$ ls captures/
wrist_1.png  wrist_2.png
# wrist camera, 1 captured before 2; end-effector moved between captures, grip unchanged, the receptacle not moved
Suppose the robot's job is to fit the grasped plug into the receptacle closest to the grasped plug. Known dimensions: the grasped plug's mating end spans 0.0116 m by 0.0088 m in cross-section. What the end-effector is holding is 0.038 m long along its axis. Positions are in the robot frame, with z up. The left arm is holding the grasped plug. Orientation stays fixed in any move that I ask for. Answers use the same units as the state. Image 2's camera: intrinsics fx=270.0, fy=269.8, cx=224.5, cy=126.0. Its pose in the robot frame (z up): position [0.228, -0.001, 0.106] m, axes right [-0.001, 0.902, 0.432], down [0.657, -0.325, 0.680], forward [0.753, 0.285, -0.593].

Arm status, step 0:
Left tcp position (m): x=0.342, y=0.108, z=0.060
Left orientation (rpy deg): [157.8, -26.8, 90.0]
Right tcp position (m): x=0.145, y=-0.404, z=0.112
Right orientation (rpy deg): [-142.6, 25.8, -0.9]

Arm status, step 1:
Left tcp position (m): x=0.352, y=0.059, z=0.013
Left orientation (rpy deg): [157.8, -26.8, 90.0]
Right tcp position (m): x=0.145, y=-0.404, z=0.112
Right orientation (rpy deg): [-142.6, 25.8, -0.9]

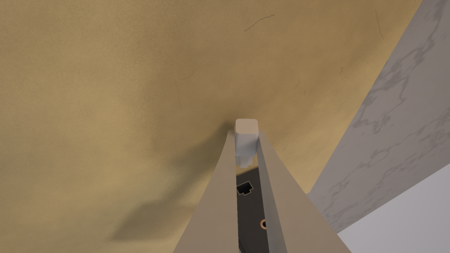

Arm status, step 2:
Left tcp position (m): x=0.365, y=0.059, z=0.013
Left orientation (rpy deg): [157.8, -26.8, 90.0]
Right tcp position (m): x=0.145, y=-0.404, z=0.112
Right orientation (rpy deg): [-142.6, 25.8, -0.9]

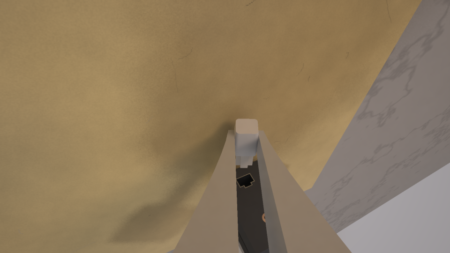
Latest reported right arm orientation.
[-142.6, 25.8, -0.9]
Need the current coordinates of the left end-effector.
x=0.365, y=0.059, z=0.013
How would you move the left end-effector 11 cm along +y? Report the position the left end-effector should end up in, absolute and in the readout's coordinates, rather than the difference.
x=0.365, y=0.169, z=0.013
